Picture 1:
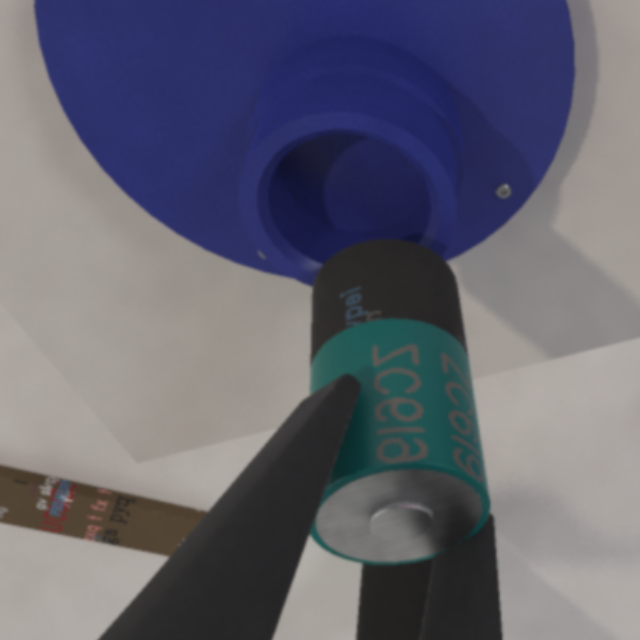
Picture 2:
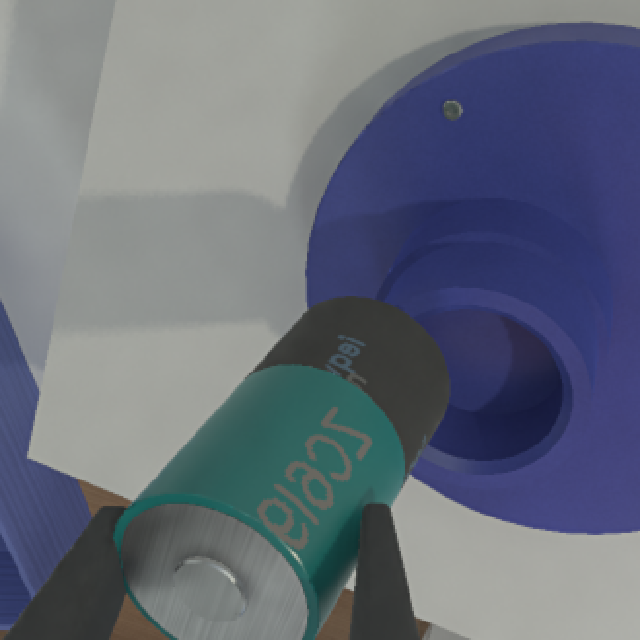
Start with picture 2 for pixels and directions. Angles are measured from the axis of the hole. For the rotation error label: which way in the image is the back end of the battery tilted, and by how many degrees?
Left, 7°
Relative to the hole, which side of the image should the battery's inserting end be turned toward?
Left
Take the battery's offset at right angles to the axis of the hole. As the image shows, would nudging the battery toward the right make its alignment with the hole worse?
No
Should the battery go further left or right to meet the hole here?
right
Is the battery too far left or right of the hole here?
left
